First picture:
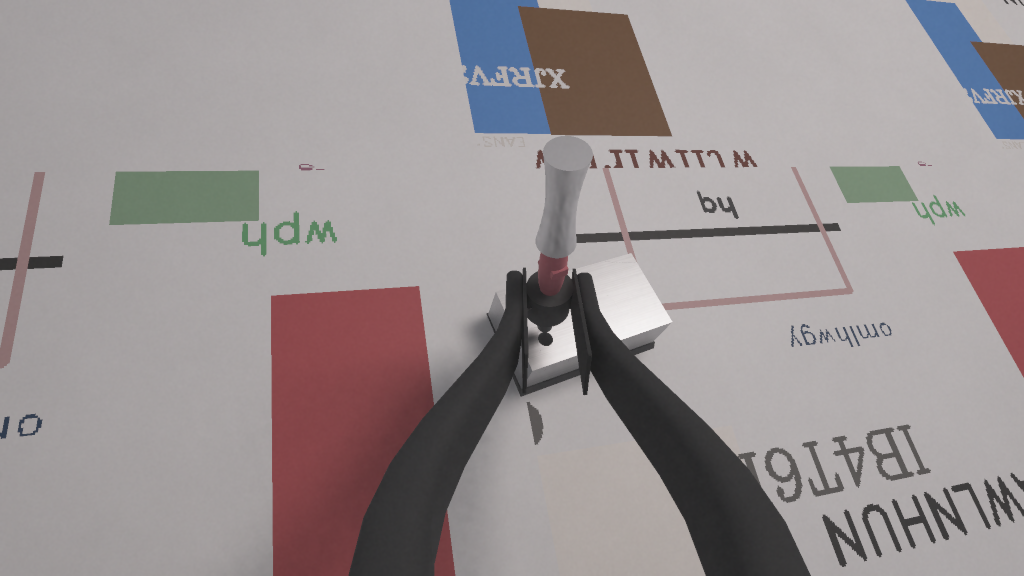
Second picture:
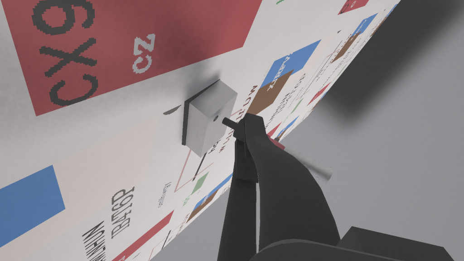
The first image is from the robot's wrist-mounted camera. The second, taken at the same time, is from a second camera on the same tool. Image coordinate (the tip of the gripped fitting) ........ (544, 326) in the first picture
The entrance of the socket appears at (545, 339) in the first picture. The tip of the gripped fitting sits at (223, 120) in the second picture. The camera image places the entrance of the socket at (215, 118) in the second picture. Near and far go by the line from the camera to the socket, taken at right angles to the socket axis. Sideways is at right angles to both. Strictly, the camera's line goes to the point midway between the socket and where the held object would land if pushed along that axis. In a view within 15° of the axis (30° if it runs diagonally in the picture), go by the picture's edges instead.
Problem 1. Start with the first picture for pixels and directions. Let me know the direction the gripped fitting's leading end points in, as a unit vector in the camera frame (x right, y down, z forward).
[-0.02, 0.55, 0.83]
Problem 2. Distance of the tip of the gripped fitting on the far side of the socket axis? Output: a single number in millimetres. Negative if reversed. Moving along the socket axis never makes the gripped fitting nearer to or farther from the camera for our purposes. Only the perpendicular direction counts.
1.1
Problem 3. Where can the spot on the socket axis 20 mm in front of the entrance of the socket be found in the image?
(565, 305)
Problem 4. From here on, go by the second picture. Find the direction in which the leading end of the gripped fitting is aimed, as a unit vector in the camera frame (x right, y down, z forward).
[-0.85, -0.45, 0.26]
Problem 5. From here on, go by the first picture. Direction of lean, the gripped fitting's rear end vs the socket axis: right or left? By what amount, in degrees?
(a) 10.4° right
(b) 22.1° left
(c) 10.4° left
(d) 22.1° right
c
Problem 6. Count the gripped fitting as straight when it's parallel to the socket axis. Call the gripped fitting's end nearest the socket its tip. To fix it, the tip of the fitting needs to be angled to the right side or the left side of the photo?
It needs to be angled to the left side.
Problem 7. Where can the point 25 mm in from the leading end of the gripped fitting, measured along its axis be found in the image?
(551, 273)
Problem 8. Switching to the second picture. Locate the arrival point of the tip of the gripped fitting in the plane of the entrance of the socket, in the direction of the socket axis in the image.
(218, 115)
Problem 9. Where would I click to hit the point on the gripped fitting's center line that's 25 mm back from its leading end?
(262, 140)
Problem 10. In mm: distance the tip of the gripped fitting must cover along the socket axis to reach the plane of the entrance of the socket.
4.1 mm
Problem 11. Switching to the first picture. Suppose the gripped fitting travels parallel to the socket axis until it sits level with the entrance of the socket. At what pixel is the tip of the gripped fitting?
(541, 332)
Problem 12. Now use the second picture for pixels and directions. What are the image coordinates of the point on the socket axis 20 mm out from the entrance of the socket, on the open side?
(243, 140)
